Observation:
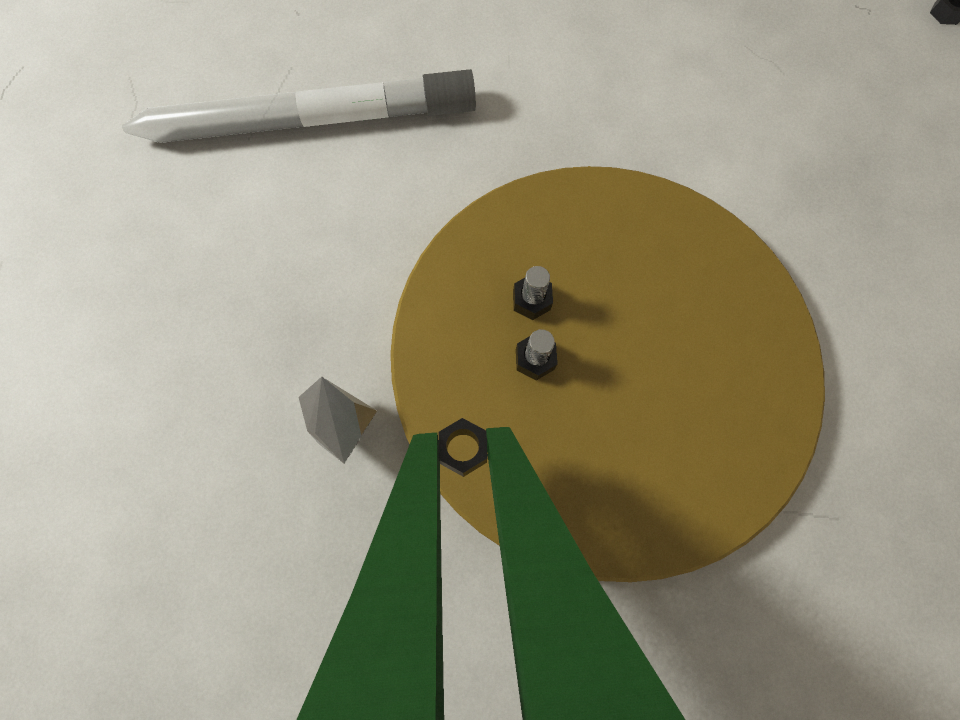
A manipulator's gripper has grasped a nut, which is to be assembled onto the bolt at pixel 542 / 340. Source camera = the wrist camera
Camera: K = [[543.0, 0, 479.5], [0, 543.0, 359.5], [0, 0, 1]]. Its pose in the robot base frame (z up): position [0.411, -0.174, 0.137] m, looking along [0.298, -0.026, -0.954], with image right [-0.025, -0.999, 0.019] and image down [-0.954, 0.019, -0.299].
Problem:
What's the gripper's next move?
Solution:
Swing the nut's upper end 4° toward the bottom of the picture, pivoting on its lower end. Shift the nut 17.8 mm to the right and 25.4 mm toward the top of the picture. Then push it straight on.
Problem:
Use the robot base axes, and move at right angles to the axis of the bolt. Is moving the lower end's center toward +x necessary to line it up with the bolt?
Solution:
Yes
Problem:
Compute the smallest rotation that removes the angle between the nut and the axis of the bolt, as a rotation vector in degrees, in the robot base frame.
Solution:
[0, -4, 0]
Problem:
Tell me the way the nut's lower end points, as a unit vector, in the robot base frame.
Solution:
[-0.07, 0.00, -1.00]
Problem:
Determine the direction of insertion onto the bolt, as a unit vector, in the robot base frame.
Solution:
[0.00, 0.00, -1.00]
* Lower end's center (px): (463, 450)
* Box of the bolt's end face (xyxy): [529, 329, 554, 352]
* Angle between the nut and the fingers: 48°
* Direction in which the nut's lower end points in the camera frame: [-0.01, 0.36, 0.93]
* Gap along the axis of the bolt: 3.8 mm
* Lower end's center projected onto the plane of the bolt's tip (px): (463, 452)
